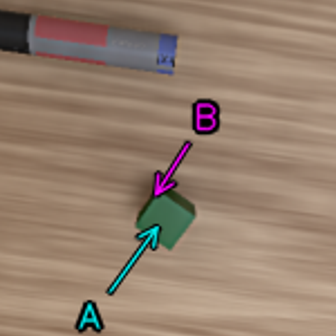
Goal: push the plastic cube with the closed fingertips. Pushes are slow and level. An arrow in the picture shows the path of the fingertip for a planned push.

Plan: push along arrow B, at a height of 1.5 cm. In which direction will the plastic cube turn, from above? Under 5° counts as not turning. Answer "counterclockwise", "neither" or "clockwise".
counterclockwise
